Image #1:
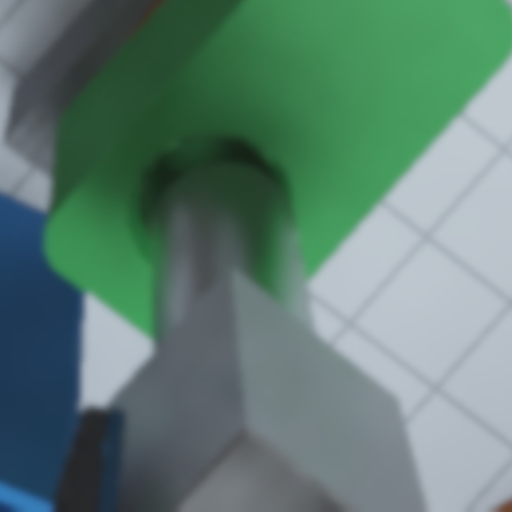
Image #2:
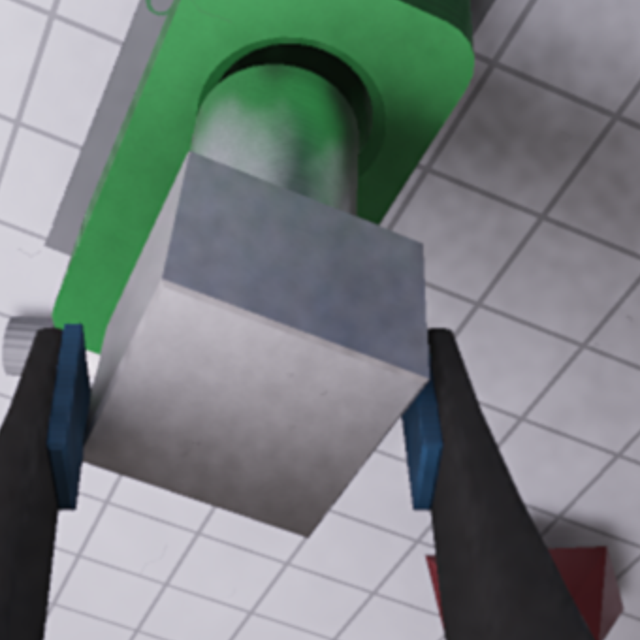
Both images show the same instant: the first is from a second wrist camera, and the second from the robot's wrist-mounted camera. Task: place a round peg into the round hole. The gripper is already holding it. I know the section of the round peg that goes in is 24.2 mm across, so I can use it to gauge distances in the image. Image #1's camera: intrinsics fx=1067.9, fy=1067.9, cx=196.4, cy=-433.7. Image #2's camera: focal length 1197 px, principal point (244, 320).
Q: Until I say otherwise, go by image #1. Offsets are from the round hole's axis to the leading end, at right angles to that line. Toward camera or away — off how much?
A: 0.7 mm away from the camera.

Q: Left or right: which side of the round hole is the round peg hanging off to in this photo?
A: right
